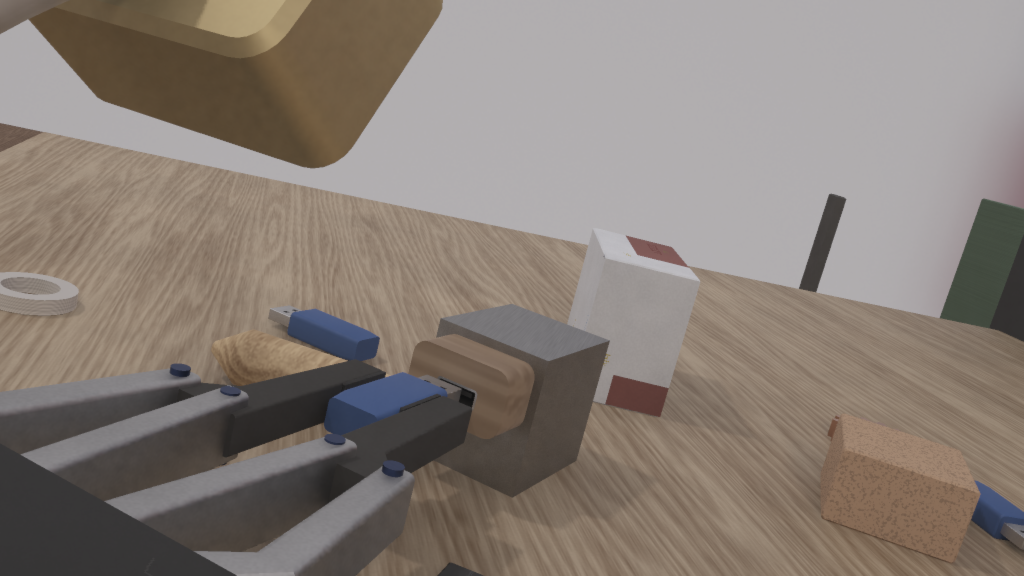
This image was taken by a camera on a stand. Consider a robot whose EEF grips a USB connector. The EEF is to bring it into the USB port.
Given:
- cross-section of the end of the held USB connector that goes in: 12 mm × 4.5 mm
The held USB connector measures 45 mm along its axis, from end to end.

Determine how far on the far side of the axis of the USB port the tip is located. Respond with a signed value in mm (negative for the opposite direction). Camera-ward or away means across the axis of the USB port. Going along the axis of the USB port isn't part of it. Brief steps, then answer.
Tip at x=442, y=388, USB port at x=455, y=393
Gap along the axis ≈ 1.5 mm
Pushed straight in, it lands at x=445, y=387
Its miss has a component of 7.7 px to the far side
Scale that way ≈ 2.93 px/mm
Offset = 7.7 / 2.93 = 2.6 mm
Final answer: 2.6
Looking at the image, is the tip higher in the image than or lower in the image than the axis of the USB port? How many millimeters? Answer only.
higher, 2.5 mm
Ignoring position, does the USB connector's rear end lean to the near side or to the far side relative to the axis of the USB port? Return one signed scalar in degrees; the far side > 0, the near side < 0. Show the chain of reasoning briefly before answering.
Tip at x=442, y=388
30 mm back along its center line: x=384, y=410
If it were straight, that would be at x=380, y=408
The difference has a component of 3.1 px to the near side
At about 3.12 px/mm, that's 3.1 / 3.12 = 1.0 mm
Its rear end leans asin(1.0 / 30) = 2° that way, so its tip points to the far side
Final answer: -2
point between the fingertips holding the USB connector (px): x=407, y=400
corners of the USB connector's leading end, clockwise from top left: x=426, y=374, x=462, y=388, x=458, y=403, x=423, y=388
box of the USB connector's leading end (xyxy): [423, 374, 462, 403]
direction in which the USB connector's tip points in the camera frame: [0.43, -0.09, 0.90]
